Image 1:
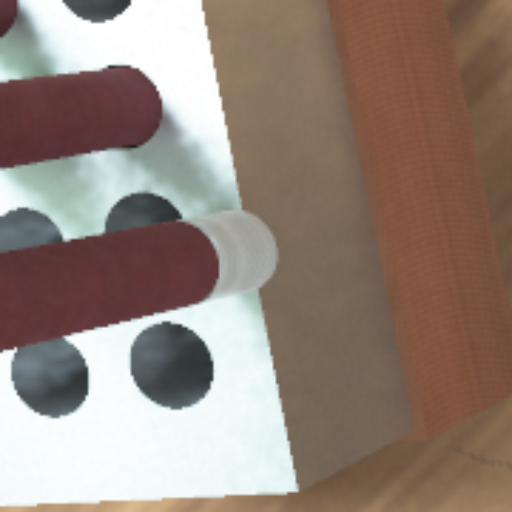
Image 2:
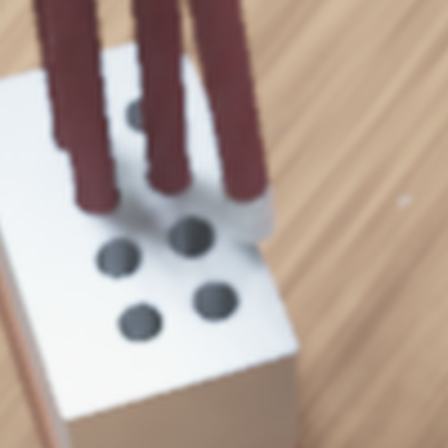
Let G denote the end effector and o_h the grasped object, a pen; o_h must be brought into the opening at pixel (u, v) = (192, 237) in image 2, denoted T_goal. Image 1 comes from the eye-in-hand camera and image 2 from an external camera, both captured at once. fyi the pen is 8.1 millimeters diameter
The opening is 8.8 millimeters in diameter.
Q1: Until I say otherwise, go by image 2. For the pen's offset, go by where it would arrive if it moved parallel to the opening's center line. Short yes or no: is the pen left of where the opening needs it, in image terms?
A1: No
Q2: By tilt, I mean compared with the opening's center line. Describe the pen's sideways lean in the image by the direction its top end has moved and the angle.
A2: Left, 5°
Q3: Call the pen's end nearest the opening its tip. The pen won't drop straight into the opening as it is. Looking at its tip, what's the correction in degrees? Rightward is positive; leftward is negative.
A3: -5°
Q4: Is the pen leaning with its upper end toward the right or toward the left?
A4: Its upper end is leaning toward the left.
